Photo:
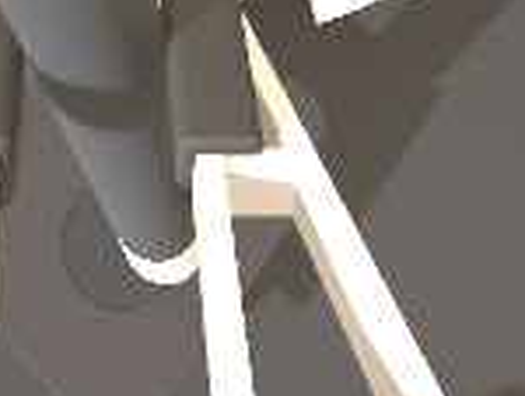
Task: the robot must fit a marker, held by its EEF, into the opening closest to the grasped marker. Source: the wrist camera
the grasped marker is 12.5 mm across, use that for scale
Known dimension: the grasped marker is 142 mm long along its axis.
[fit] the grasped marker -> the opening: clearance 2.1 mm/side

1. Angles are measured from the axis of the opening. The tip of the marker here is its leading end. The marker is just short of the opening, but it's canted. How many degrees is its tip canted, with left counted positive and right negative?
-8°

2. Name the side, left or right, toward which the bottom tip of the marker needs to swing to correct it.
left

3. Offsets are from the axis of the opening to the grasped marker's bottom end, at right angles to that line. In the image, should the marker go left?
Yes

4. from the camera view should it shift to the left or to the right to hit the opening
to the left

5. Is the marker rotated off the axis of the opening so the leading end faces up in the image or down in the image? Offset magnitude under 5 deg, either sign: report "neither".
Down

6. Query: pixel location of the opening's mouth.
(118, 242)

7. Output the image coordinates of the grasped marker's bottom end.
(166, 234)

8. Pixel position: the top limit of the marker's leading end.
(165, 195)

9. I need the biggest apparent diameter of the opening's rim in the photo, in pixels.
124

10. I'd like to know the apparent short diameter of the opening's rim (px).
106

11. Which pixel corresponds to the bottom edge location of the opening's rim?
(119, 306)

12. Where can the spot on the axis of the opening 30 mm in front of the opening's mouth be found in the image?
(123, 228)

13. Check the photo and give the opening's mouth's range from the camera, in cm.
17.9 cm

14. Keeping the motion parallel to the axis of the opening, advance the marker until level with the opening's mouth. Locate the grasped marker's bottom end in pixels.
(161, 240)
